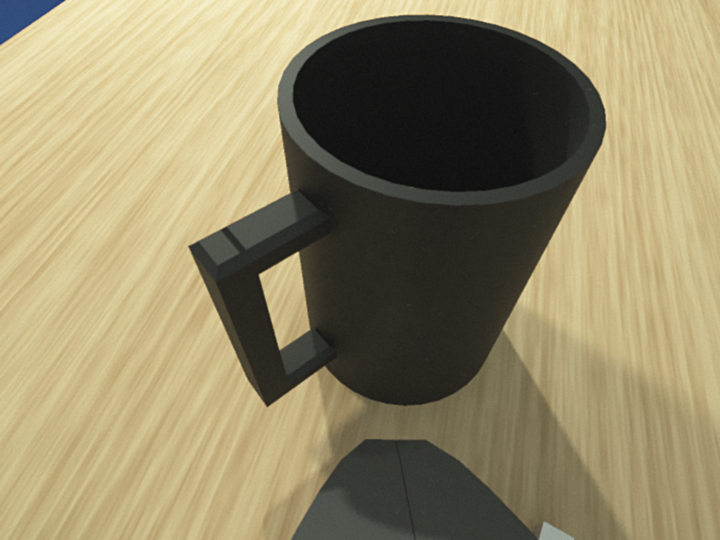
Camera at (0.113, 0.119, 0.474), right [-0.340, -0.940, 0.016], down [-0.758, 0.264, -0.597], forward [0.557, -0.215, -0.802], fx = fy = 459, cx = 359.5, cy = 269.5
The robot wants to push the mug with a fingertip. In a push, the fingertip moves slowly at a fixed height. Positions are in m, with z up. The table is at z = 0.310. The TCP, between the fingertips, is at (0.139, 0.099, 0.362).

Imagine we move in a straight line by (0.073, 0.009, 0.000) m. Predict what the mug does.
It slides, and turns clockwise by about 30° (seen from above).

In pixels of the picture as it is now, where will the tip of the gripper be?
(281, 235)

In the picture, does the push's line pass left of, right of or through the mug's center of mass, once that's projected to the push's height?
Left of it
